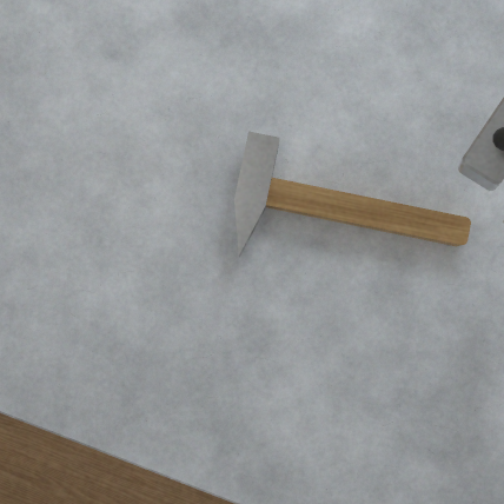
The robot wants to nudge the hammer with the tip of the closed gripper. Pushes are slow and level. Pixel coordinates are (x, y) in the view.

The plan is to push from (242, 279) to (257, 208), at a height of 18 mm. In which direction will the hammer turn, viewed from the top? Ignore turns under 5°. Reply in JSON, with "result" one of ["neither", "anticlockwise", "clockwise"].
{"result": "clockwise"}
